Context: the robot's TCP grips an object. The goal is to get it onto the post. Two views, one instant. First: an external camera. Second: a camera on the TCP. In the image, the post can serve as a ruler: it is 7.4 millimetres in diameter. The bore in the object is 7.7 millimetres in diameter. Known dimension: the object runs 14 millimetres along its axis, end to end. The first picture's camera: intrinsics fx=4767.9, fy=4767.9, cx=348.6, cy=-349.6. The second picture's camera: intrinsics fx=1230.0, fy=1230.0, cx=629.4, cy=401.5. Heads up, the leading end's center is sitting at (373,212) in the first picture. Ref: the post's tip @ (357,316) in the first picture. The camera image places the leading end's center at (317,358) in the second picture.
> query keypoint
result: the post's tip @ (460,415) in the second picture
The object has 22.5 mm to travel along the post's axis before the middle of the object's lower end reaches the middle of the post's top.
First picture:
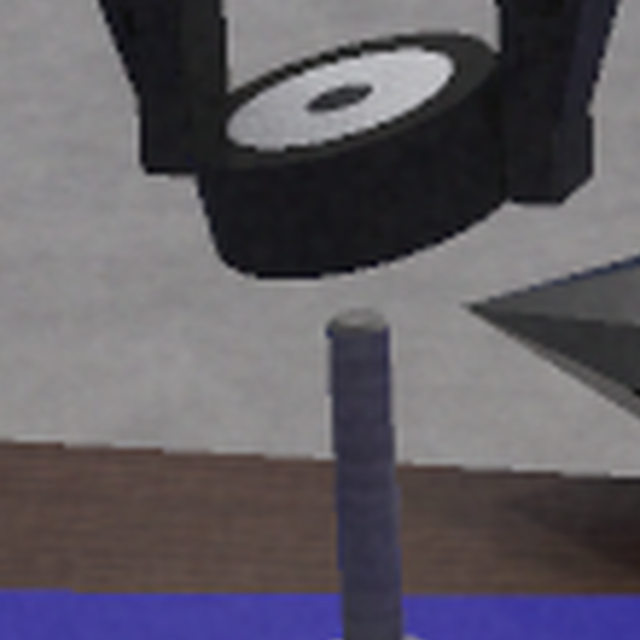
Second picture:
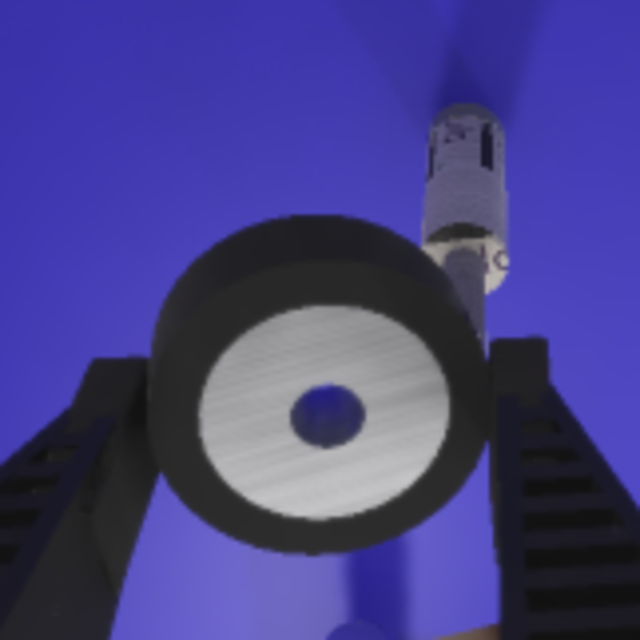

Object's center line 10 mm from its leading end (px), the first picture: (348,128)
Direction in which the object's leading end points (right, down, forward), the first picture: [0.28, 0.94, 0.22]
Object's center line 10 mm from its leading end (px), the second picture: (325,400)
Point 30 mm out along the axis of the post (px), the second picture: (456,563)
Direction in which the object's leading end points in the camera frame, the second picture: [-0.29, -0.48, 0.83]
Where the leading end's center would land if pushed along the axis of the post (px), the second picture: (335,258)
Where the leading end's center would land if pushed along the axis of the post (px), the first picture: (383,405)

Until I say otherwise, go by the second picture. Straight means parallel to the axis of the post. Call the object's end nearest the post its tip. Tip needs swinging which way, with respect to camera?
Toward the camera.

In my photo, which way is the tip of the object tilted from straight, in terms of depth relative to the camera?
Away from the camera

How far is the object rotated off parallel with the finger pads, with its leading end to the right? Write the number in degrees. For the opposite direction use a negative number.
-11.6

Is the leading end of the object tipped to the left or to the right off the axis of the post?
Left

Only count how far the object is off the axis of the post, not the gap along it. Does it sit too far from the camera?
No.

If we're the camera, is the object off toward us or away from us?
toward us
